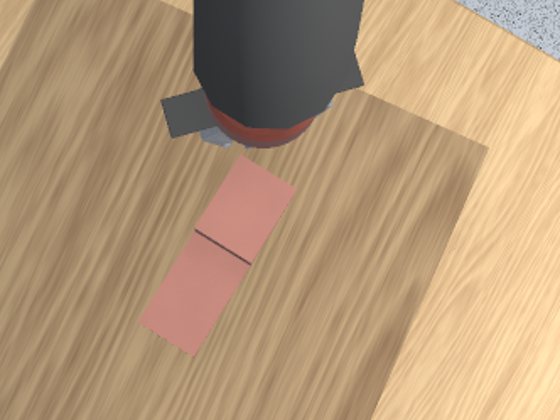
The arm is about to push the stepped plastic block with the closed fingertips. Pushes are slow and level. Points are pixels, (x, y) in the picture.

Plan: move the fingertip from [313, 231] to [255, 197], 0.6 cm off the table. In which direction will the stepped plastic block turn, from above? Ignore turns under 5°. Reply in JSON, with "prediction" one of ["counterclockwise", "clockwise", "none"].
{"prediction": "counterclockwise"}
